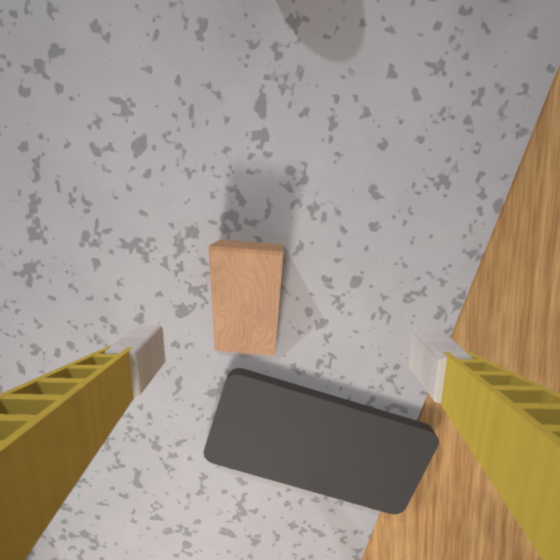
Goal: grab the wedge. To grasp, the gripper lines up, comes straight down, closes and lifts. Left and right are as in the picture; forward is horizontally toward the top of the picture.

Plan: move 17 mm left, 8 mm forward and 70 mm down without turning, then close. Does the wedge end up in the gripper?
Yes

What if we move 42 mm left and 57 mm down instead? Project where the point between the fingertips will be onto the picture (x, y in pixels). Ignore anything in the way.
(206, 299)

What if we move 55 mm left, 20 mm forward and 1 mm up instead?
(130, 291)
